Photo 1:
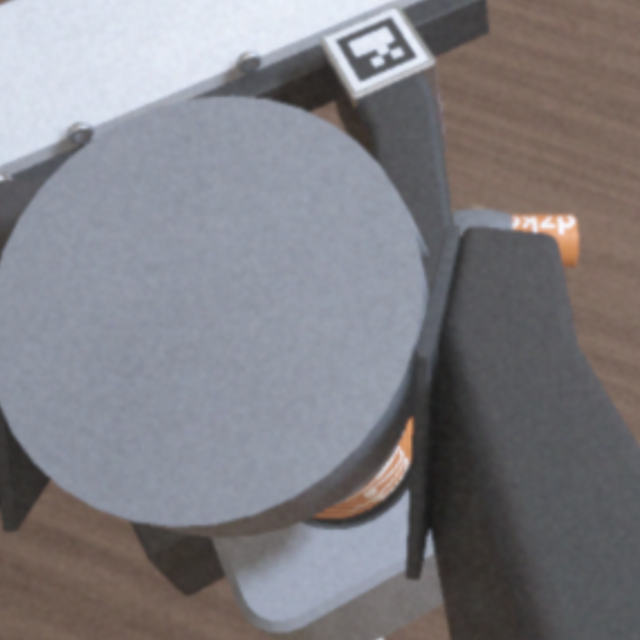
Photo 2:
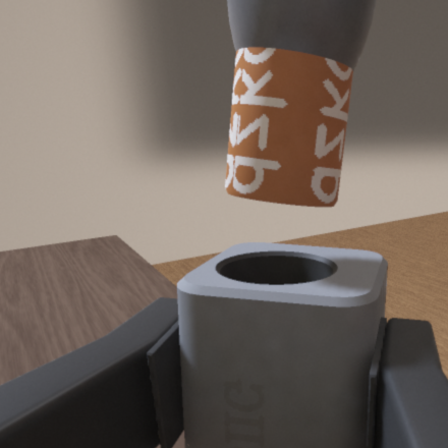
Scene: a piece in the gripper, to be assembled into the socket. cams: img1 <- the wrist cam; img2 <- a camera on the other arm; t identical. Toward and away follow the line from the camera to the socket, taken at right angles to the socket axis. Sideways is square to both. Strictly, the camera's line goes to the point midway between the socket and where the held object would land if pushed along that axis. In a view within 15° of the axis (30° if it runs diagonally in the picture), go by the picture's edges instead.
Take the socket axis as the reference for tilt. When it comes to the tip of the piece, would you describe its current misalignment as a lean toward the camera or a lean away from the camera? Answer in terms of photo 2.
Toward
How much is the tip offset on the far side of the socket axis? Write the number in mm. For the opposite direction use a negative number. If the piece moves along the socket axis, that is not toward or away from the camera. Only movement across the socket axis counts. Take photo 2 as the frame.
2.1
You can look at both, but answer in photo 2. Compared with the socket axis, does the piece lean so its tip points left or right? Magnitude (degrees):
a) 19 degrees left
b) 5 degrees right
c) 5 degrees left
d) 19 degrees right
c
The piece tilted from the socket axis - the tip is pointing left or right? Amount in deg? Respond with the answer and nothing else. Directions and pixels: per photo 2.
left, 5 degrees
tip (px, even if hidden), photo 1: (335, 431)
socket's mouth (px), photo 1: (340, 442)
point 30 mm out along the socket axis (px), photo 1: (313, 377)
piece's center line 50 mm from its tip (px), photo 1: (260, 352)
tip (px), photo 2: (282, 199)
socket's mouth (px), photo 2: (277, 266)
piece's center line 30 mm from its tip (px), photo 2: (298, 39)
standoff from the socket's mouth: 13.1 mm
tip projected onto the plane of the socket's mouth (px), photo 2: (281, 263)
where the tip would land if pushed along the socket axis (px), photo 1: (345, 456)
